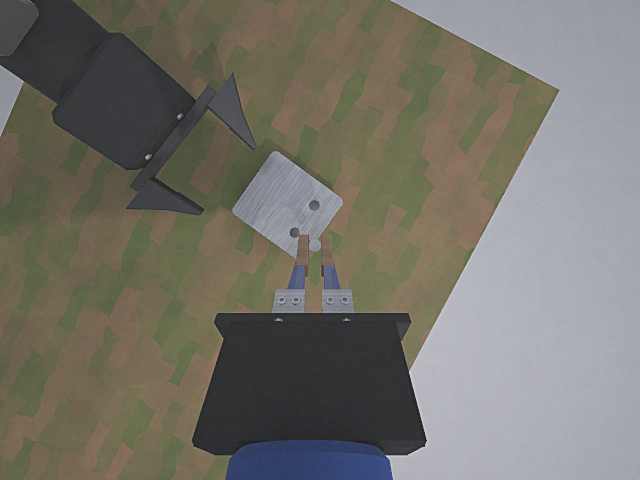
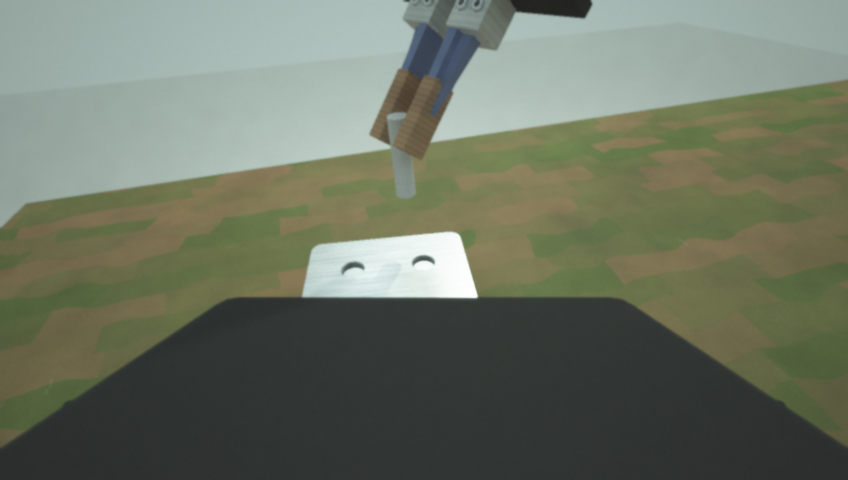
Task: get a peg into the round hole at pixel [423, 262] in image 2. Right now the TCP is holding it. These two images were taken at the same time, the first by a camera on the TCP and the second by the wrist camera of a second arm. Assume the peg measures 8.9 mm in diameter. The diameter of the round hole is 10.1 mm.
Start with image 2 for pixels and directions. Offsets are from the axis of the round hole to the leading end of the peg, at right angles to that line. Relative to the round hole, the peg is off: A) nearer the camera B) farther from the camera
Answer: B
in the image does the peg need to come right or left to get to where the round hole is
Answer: right
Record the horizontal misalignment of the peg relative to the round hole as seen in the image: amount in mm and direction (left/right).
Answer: 5.8 mm left
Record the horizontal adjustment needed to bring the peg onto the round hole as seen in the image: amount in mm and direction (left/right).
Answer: 5.8 mm right
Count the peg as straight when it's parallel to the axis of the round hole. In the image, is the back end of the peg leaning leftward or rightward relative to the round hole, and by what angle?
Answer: Leftward, 1.6°
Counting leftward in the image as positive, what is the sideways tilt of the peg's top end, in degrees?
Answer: 1.6°
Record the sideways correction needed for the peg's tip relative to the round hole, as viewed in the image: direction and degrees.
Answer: Left, 1.6°
